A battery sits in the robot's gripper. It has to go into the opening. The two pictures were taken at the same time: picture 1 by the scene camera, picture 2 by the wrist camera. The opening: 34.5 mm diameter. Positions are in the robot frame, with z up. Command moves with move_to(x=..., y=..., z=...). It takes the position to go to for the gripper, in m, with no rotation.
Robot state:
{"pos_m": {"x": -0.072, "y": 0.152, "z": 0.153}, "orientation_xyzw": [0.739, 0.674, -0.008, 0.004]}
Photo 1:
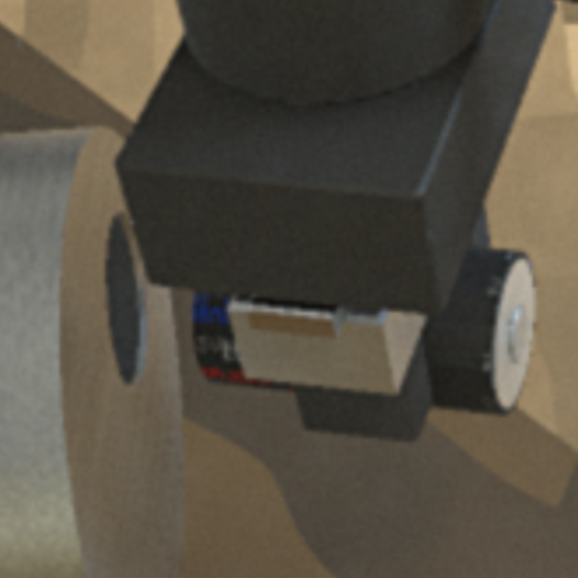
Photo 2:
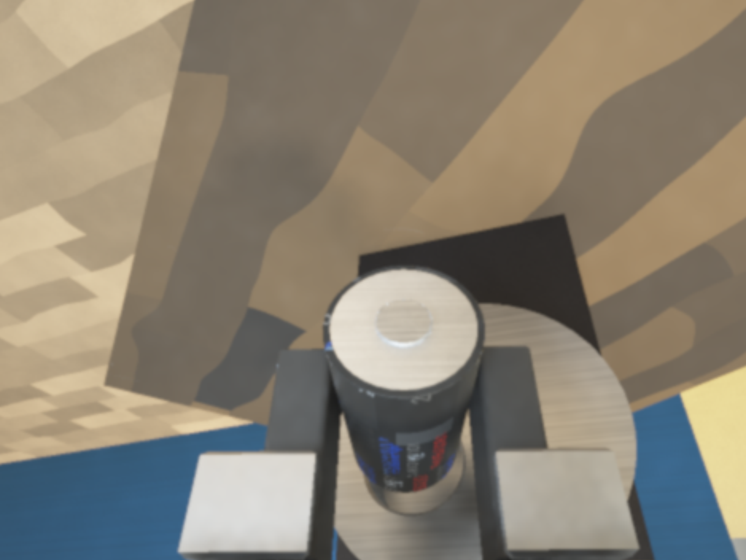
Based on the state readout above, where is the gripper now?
{"x": -0.072, "y": 0.152, "z": 0.153}
